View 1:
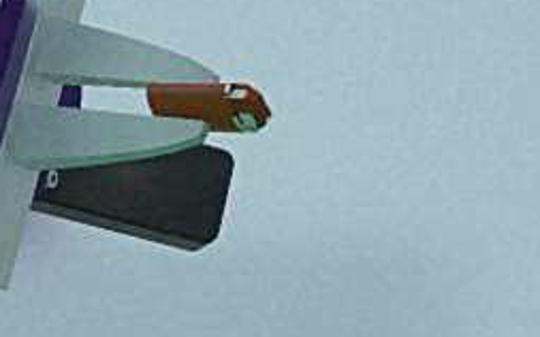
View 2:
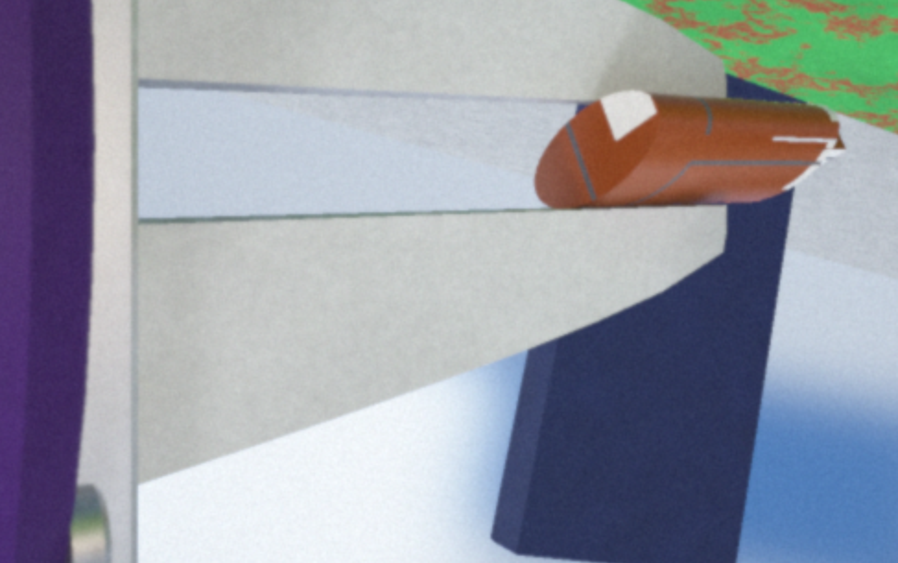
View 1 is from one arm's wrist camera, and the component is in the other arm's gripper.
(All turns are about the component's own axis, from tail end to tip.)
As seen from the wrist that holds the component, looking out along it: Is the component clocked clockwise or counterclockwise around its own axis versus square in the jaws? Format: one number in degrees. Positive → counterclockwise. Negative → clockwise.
27

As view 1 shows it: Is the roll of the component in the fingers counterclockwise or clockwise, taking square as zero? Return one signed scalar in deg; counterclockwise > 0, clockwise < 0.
-27

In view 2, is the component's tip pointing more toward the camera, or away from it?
away

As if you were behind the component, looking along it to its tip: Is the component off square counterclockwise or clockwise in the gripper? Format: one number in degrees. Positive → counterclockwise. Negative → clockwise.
27
